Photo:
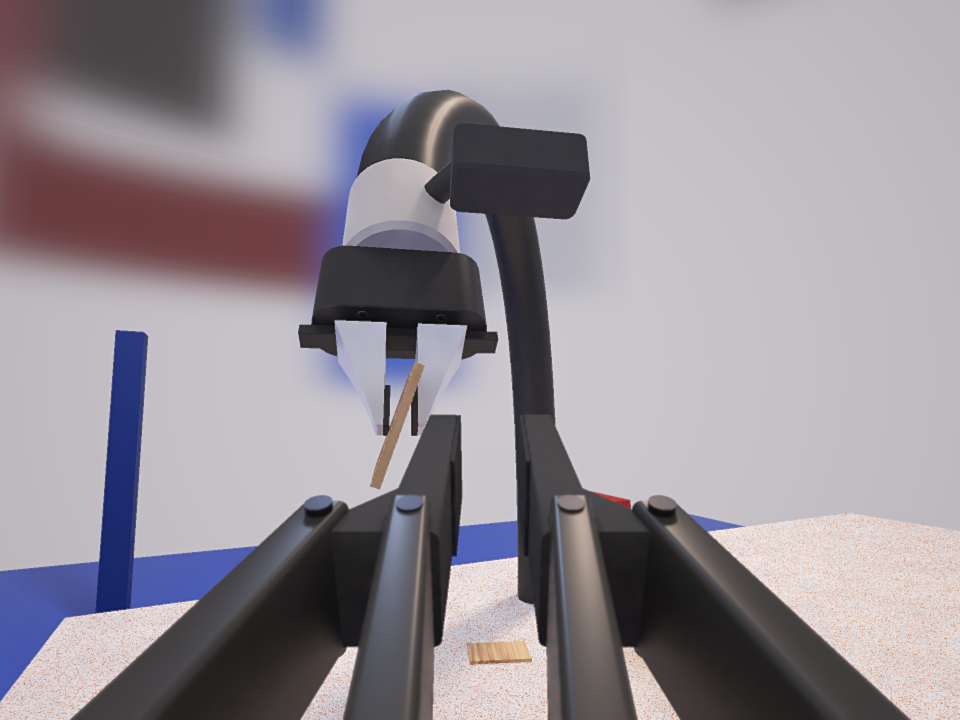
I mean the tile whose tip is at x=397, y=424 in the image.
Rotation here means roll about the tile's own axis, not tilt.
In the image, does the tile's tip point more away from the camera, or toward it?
toward
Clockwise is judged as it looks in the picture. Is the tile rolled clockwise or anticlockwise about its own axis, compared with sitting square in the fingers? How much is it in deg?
clockwise, 19 degrees
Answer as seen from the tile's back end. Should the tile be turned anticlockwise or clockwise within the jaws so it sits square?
clockwise
